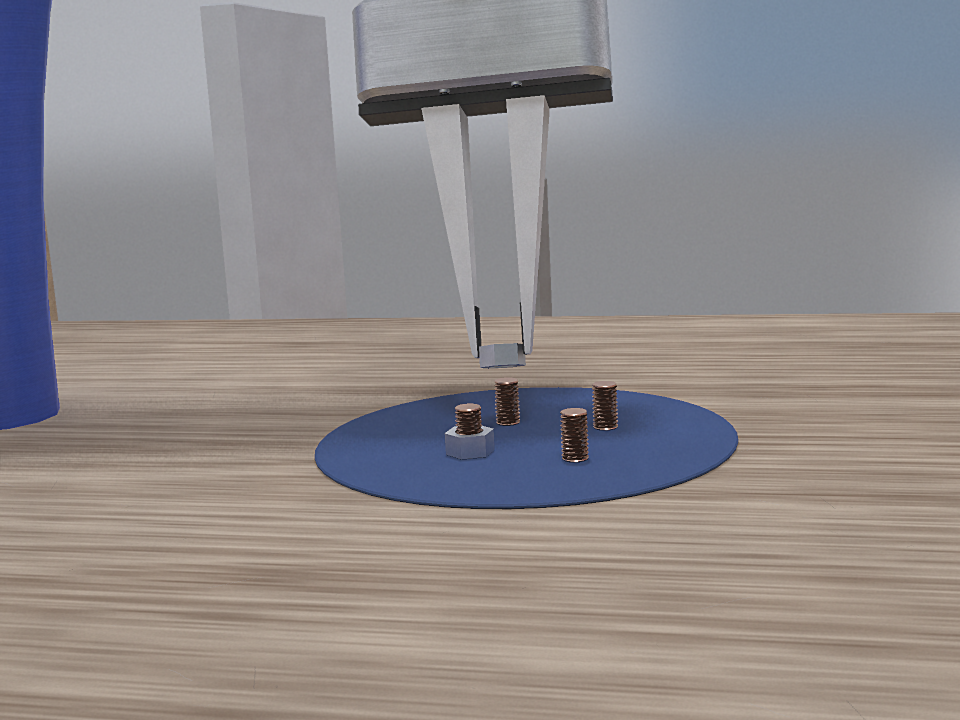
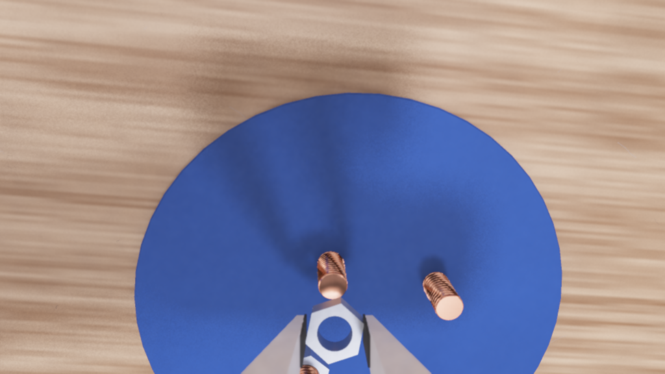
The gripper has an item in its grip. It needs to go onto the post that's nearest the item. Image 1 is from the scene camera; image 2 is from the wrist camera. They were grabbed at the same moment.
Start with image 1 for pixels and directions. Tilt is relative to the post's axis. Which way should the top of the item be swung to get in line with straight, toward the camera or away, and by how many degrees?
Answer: Toward the camera, 16°
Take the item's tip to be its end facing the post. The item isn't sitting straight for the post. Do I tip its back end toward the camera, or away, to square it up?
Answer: Toward
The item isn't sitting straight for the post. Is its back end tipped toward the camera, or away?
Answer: Away
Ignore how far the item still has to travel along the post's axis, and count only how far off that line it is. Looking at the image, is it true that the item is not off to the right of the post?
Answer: Yes
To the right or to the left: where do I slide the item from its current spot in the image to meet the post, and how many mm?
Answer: To the right, 1.2 mm
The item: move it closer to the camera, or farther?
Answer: Farther
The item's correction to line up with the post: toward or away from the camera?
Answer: Away
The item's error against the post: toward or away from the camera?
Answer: Toward
